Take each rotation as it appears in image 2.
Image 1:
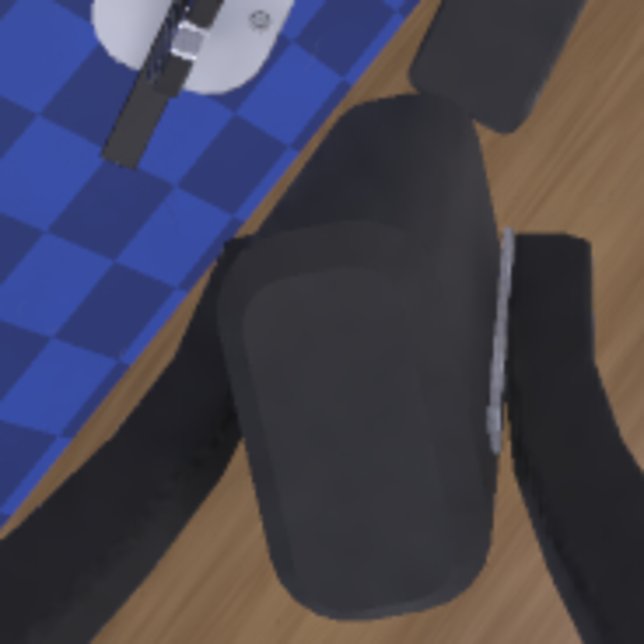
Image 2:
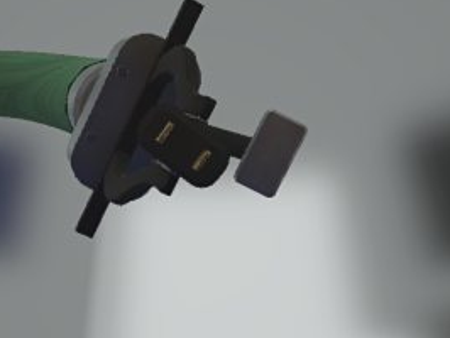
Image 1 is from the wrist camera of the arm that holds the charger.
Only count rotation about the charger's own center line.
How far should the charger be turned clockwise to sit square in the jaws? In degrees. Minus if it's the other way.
-11
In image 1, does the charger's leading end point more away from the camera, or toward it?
Away
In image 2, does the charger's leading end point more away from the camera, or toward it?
Toward
